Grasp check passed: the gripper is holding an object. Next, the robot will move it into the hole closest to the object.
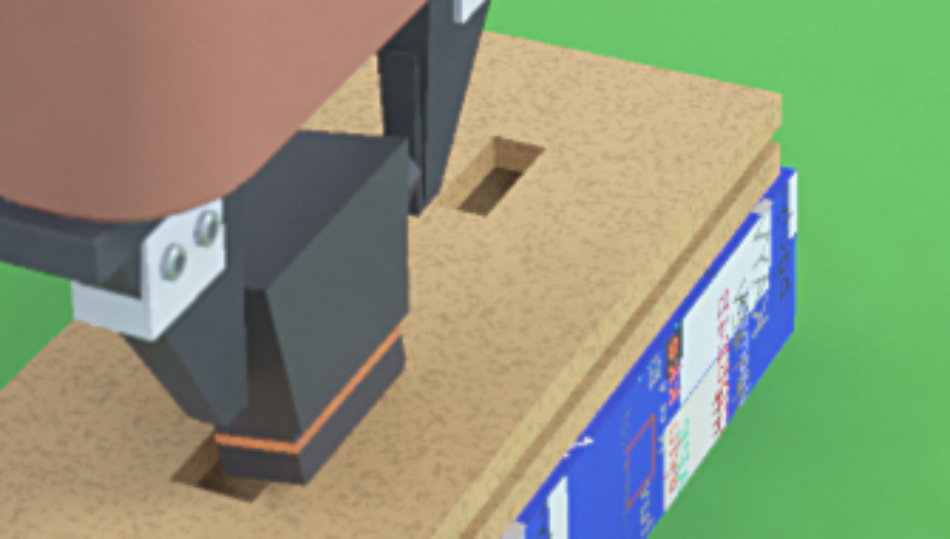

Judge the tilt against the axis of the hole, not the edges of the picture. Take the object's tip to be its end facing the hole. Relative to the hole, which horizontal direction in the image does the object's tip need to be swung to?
Left
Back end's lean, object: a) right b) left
b
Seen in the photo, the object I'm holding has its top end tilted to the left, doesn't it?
Yes
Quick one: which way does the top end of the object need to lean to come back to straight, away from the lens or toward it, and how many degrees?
Toward the lens, 4°
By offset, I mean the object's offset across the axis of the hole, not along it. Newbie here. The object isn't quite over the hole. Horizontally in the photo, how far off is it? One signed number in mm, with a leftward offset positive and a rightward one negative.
-6.9 mm
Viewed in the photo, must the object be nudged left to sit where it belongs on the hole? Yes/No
Yes
